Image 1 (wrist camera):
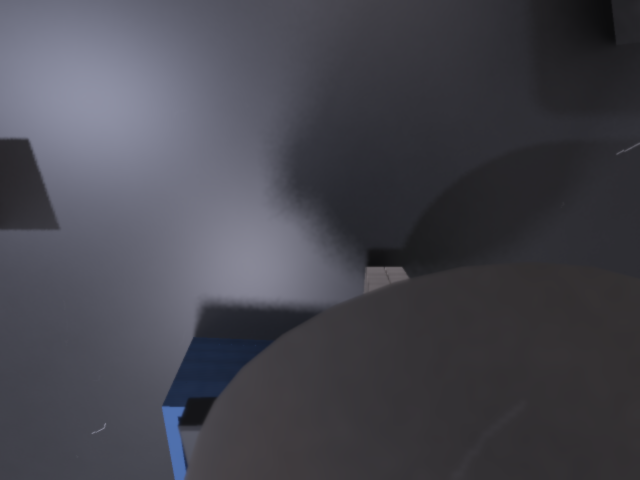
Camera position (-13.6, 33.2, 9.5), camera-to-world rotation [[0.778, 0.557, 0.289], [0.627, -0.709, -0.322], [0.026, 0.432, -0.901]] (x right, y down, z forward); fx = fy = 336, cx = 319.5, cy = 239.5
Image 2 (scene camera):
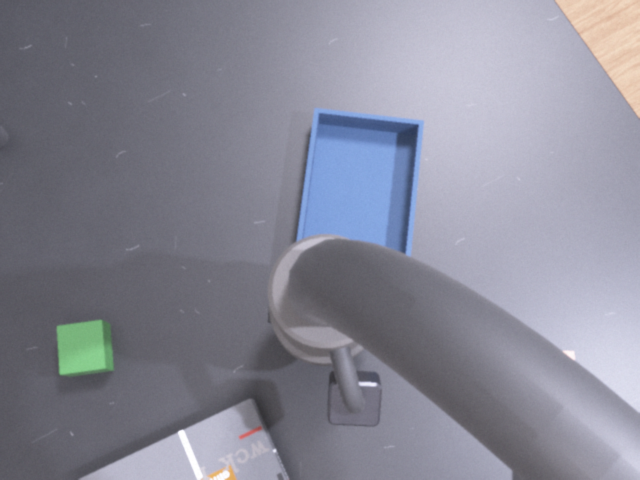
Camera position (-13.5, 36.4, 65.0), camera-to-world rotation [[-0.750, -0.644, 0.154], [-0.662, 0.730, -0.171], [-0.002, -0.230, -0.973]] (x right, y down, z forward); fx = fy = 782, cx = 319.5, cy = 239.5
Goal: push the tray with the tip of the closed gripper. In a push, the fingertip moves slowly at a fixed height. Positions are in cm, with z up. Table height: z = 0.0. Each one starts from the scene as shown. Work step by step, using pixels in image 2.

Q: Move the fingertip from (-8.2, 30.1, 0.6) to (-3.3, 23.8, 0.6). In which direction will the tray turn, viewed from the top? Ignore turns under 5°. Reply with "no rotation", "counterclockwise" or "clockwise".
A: Center of mass: (358, 202)
Path: (324, 322) to (329, 228)
Looking along the push, its line passes 2.3 cm left of the center of mass.
Pushing on the left turns it clockwise.
Answer: clockwise

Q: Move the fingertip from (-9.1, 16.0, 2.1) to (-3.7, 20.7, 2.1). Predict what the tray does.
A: Center of mass: (358, 202)
Path: (443, 200) to (358, 200)
Looking along the push, its line passes 0.2 cm left of the center of mass.
That leaves almost no lever to turn it.
Answer: It slides along with almost no turn.

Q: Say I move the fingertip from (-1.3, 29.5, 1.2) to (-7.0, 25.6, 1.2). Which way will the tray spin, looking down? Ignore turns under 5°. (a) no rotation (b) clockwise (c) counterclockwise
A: Center of mass: (358, 202)
Path: (266, 261) to (349, 271)
Looking along the push, its line passes 6.1 cm right of the center of mass.
Pushing on the right turns it counterclockwise.
Answer: c

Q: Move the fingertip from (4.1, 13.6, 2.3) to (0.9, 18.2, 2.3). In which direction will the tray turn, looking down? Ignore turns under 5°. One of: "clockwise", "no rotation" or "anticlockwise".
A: Center of mass: (358, 202)
Path: (343, 83) to (336, 144)
Looking along the push, its line passes 2.5 cm right of the center of mass.
Pushing on the right turns it counterclockwise.
Answer: anticlockwise

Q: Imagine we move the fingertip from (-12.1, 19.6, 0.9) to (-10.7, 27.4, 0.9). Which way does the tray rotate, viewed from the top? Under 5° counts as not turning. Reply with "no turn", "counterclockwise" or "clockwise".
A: Center of mass: (358, 202)
Path: (441, 257) to (368, 317)
Looking along the push, its line passes 8.1 cm left of the center of mass.
Pushing on the left turns it clockwise.
Answer: clockwise

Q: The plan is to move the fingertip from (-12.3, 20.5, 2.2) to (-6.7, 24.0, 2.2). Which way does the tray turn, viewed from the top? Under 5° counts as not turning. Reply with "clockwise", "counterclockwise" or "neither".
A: Center of mass: (358, 202)
Path: (439, 264) to (359, 252)
Looking along the push, its line passes 4.5 cm left of the center of mass.
Pushing on the left turns it clockwise.
Answer: clockwise
